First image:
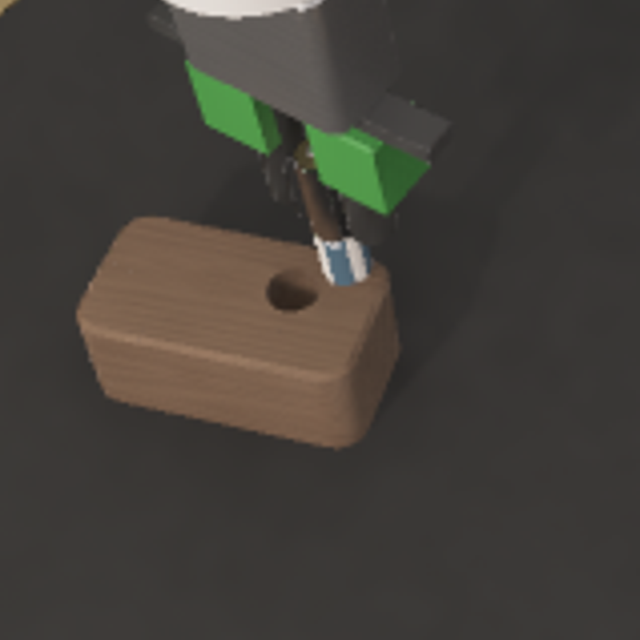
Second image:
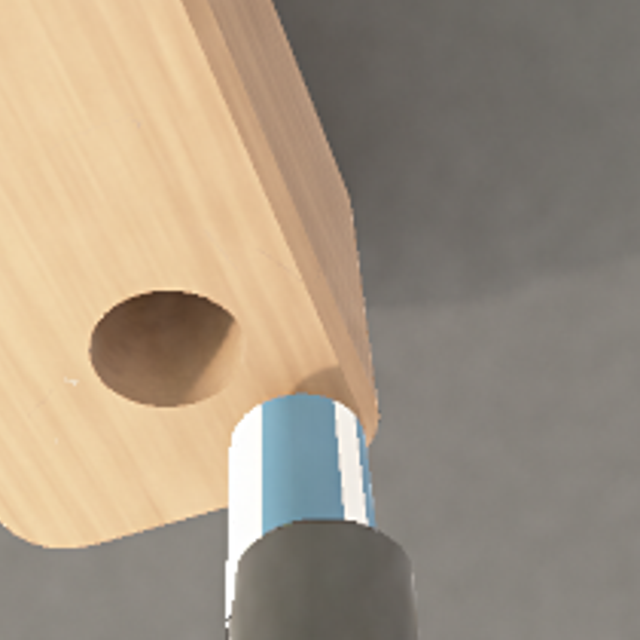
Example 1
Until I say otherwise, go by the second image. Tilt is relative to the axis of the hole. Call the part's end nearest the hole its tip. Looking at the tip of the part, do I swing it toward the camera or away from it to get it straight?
Toward
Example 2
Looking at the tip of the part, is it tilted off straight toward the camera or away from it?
Away
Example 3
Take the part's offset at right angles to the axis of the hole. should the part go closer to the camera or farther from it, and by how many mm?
closer to the camera, 10 mm
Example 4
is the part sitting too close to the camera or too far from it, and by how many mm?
too far from the camera, 10 mm
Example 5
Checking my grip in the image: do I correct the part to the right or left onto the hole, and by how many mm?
Left, 14 mm
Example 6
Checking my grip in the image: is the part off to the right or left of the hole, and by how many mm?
Right, 14 mm
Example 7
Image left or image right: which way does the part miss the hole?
Image right
